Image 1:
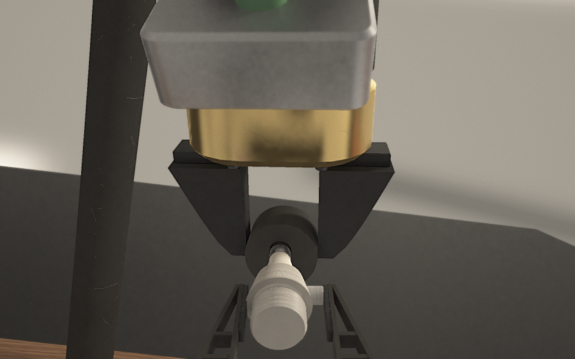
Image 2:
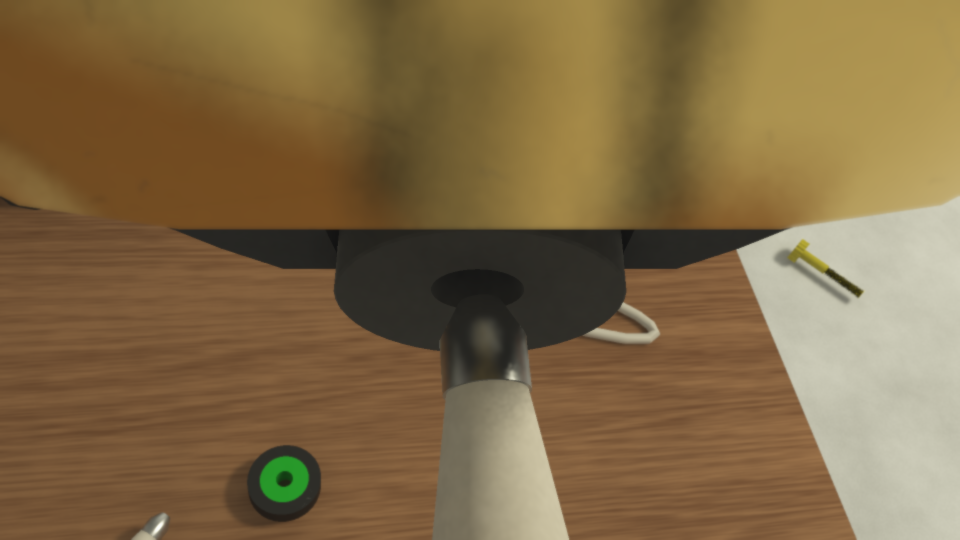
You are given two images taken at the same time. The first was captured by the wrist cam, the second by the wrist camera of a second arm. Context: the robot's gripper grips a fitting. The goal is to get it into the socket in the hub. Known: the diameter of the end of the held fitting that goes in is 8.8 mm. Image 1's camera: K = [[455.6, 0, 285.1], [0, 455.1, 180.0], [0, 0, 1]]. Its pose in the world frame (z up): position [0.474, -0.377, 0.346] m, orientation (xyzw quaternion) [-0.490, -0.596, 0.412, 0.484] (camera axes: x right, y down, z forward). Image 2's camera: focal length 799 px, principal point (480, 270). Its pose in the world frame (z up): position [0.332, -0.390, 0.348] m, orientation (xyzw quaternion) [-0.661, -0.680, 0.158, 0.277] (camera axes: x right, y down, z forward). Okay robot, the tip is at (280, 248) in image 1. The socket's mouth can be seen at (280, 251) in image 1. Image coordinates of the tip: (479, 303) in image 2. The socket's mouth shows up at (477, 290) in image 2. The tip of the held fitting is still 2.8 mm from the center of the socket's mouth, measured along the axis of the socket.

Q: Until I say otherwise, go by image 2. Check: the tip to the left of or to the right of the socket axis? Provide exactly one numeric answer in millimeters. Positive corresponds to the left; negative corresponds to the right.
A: -0.2
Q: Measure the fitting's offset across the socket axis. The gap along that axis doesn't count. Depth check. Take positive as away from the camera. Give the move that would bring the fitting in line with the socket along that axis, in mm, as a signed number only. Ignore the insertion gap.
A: +2.6
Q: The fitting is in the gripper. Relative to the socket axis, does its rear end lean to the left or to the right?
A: Right
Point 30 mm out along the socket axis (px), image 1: (273, 289)
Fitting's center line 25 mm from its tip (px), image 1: (279, 281)
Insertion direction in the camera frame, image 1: [0.08, -0.33, 0.94]
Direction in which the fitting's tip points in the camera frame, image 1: [0.00, -0.35, 0.94]
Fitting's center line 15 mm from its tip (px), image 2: (491, 447)
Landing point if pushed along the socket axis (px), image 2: (479, 279)
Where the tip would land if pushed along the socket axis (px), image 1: (280, 245)
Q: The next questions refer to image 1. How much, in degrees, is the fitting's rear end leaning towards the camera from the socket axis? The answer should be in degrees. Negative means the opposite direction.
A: -0.5
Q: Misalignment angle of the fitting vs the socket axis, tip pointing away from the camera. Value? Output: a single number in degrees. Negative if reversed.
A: -0.5
